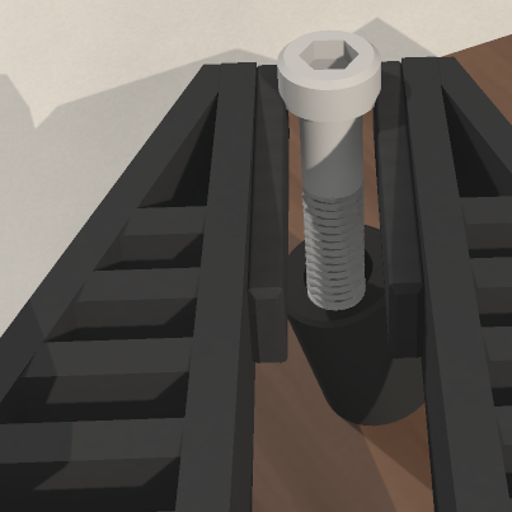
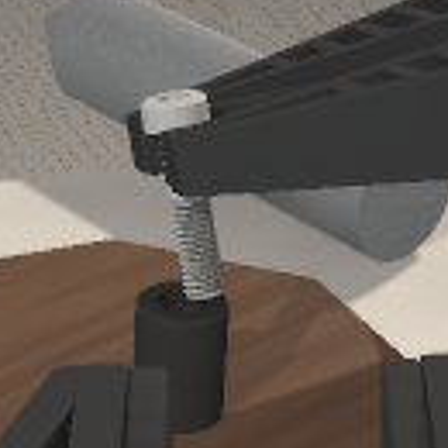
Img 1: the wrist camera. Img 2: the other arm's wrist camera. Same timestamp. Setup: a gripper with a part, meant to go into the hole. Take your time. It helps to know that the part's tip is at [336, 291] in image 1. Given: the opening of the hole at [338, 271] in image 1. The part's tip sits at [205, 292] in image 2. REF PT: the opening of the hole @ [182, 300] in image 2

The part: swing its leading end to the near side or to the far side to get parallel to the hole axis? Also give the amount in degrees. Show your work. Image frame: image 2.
If it were straight, the part would be seen about 62° from end-on
It's seen about 73° from end-on
Its tail end leans 73 - 62 = 11° to the far side, so its leading end points to the near side
Answer: 11° to the far side

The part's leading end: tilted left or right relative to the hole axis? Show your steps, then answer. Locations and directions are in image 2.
Leading end at [205, 292]
20 mm back along its center line: [177, 129]
If it were straight, that would be at [214, 137]
The difference has a component of 36.6 px left
At about 8.73 px/mm, that's 36.6 / 8.73 = 4.2 mm
Its tail end leans asin(4.2 / 20) = 12° that way, so its leading end points right
Answer: right

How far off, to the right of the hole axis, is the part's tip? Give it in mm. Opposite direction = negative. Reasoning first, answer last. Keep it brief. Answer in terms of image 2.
Leading end at [205, 292], hole at [182, 300]
Gap along the axis ≈ 0.8 mm
Pushed straight in, it lands at [205, 298]
Its miss has a component of 22.3 px right
Scale that way ≈ 8.41 px/mm
Offset = 22.3 / 8.41 = 2.7 mm
Answer: 2.7

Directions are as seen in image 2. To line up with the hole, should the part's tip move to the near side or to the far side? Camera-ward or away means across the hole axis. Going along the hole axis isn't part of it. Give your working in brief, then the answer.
Image 2: leading end at [205, 292], hole at [182, 300]
Image 1: leading end at [336, 291], hole at [338, 271]
Let g be the gap along the axis, d the offset away from image 2's camera, and s the offset to the right in image 2
s ≈ 2.7 mm
In image 2 it looks 1.1 mm out along the axis: 0.88 g + 0.47 d = 1.1
In image 1 it looks -0.8 mm across the axis (right is positive): 0.82 d - 0.57 s = -0.8
Solving: g = 0.8 mm, d = 0.9 mm
Answer: near side

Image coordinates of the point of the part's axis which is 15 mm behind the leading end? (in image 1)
[331, 148]

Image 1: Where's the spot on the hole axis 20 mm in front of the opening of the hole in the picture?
[270, 108]

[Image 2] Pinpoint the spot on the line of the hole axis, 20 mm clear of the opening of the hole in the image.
[190, 145]

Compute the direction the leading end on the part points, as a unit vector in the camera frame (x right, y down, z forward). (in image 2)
[0.14, 0.93, 0.35]

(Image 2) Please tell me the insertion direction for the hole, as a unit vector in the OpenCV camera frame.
[-0.08, 0.86, 0.51]

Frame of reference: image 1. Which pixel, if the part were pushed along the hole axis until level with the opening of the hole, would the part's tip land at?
[338, 297]
